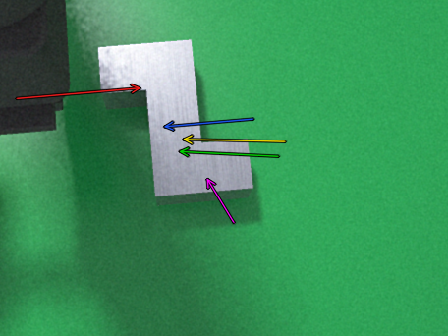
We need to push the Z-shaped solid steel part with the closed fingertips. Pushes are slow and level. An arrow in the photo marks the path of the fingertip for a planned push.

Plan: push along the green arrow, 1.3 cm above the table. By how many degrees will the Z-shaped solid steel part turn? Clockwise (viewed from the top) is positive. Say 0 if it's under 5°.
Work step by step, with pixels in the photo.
The push goes from (278, 156) to (180, 151).
In the photo, it goes mostly left.
The center of mass is at (173, 123).
The push's line passes below the center of mass.
Pushing left, below the center of mass, turns it clockwise.
Answer: 16
